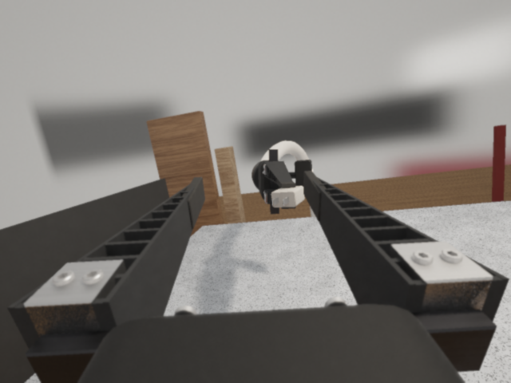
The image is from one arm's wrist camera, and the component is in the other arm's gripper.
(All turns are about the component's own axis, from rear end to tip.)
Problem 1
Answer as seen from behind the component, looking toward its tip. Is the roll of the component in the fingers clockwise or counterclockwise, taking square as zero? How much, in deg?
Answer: 6° clockwise
